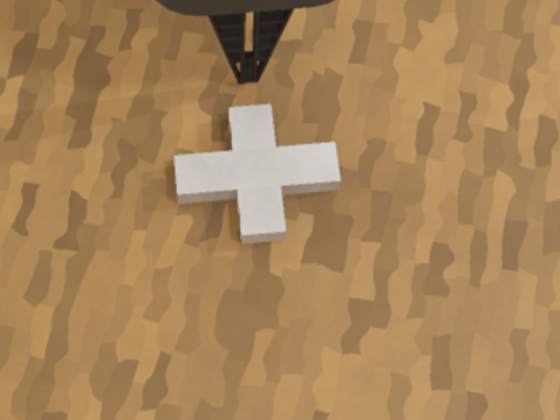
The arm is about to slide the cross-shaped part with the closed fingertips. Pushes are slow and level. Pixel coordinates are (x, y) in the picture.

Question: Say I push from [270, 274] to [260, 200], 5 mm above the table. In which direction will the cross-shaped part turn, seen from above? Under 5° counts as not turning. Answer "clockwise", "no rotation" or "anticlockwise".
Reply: no rotation

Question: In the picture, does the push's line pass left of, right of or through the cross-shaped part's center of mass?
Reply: Through it

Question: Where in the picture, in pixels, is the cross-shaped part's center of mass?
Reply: [256, 172]

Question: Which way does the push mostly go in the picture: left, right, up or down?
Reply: up
